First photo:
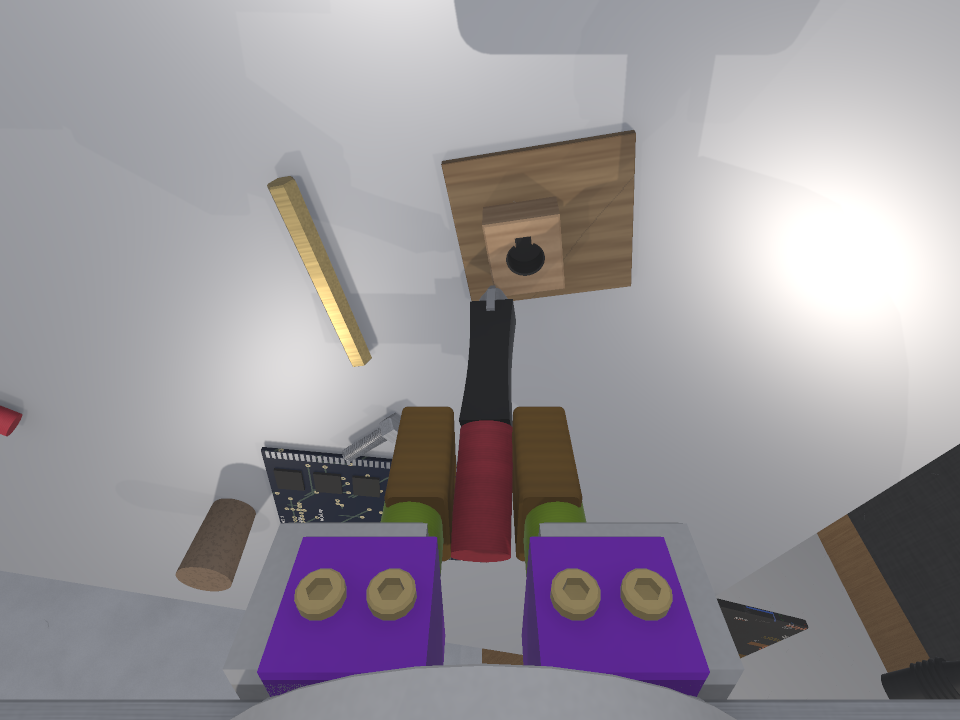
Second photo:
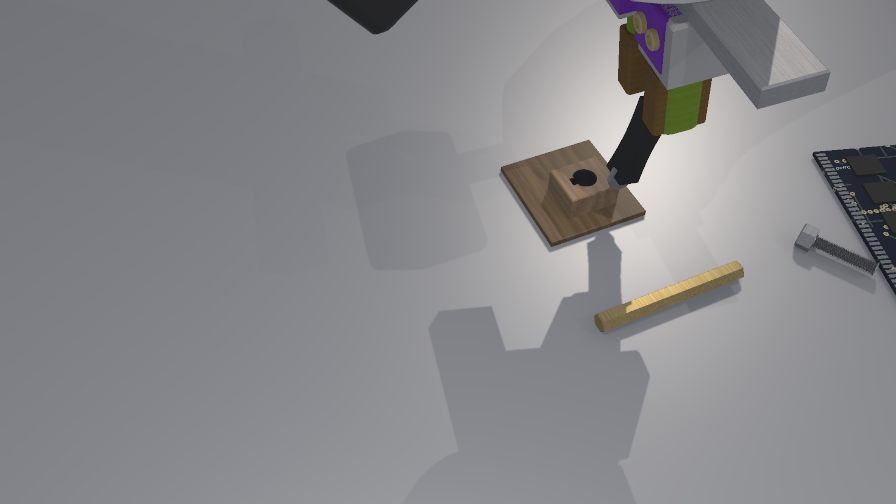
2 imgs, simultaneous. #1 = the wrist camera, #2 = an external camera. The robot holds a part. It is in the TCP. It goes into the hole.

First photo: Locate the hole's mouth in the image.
(525, 259)

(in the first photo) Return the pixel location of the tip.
(494, 293)

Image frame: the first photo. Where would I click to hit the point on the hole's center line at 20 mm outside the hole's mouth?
(529, 312)

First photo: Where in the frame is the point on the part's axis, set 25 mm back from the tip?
(489, 382)

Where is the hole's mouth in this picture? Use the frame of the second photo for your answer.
(584, 177)

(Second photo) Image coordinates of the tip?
(616, 185)

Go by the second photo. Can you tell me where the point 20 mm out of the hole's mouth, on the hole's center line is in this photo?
(592, 135)

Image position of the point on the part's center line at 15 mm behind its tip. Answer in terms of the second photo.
(632, 154)

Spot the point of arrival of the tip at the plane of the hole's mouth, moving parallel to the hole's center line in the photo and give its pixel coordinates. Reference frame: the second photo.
(615, 186)

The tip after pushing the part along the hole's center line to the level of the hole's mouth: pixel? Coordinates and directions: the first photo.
(494, 292)

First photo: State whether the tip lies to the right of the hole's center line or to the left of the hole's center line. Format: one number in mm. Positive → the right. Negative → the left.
-7.3

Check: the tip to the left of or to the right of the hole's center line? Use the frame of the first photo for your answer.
Left

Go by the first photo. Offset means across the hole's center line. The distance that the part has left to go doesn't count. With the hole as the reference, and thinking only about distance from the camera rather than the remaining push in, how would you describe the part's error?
Further from the camera than the target

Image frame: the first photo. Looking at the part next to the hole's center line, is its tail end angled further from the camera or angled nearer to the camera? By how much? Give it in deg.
12° further

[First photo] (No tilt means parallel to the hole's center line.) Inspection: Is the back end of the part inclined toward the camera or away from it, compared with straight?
The back end is inclined 12° away from the camera.

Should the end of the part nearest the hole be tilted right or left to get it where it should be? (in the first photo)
left

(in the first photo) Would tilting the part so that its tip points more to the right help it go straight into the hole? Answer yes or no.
no
